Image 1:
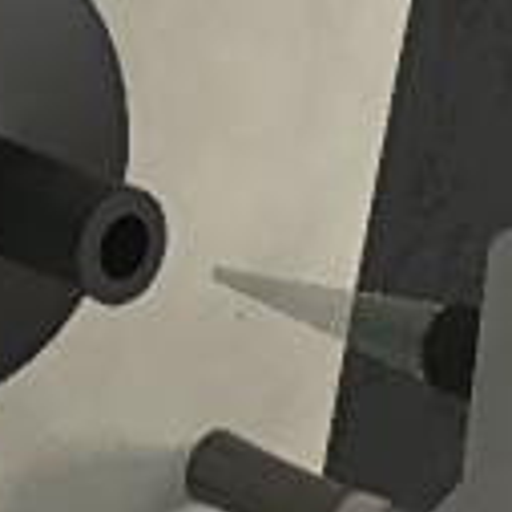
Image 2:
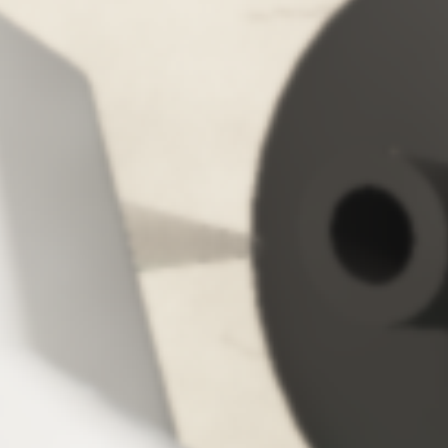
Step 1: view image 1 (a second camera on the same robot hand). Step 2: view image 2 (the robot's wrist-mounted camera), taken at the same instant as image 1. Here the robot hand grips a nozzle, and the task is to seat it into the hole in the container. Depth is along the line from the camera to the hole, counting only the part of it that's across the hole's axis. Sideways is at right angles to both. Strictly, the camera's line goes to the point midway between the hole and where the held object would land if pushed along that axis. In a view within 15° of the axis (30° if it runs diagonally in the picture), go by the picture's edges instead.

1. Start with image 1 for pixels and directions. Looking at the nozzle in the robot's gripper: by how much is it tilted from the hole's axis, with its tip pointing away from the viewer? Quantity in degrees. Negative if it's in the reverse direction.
2
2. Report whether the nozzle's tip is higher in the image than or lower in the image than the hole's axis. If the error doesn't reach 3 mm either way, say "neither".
neither
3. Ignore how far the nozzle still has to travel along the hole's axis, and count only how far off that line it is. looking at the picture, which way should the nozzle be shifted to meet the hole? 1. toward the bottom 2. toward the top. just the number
1
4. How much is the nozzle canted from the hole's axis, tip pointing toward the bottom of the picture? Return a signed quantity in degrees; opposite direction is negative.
1
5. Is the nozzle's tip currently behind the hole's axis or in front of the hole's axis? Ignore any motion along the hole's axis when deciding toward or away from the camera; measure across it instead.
in front
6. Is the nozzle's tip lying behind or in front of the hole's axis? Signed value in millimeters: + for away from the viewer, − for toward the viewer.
-2.3
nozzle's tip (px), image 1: [216, 273]
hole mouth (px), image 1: [124, 247]
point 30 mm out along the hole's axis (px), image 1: [348, 330]
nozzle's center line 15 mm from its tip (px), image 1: [335, 312]
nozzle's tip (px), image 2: [254, 246]
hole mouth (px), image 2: [371, 234]
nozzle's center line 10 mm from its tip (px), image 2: [176, 240]
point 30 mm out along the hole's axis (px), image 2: [157, 202]
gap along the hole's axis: 14.9 mm
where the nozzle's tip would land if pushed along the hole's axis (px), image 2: [353, 259]
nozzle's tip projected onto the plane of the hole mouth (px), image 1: [113, 233]
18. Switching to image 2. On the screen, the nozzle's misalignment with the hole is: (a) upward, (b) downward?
(b) downward
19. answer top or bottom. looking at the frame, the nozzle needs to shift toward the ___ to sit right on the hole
top
